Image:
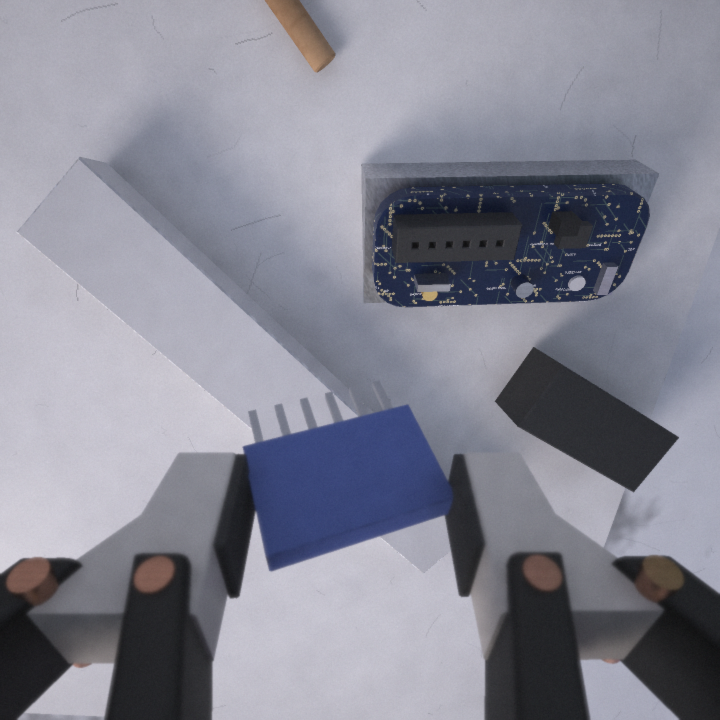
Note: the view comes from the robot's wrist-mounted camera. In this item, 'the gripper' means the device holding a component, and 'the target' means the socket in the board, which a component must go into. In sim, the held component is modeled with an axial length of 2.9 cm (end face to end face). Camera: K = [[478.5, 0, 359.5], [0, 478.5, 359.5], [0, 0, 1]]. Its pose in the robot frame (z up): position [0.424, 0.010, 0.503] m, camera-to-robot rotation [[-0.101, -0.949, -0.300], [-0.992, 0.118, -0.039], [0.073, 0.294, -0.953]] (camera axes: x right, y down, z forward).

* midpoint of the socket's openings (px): (458, 244)
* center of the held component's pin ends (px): (316, 397)
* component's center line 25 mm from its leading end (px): (356, 510)
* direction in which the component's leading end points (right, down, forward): [-0.33, -0.70, 0.64]
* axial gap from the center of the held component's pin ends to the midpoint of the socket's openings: 59.1 mm
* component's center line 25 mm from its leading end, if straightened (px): (316, 506)
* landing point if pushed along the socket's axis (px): (315, 259)

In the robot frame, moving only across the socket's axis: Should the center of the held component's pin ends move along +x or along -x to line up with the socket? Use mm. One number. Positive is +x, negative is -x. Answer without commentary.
-0.2

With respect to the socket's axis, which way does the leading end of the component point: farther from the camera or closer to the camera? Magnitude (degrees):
closer, 12 degrees

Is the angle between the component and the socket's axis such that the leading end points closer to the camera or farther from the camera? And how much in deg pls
closer, 12 degrees

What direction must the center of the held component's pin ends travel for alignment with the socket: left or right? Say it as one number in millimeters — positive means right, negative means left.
41.7

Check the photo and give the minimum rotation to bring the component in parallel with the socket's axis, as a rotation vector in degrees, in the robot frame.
[-13, 9, -6]

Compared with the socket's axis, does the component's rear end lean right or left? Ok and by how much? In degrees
right, 12 degrees

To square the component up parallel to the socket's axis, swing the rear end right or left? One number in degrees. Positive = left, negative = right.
12

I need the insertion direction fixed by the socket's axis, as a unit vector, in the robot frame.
[0.37, -0.03, -0.93]

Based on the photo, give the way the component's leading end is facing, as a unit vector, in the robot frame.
[0.50, 0.22, -0.84]
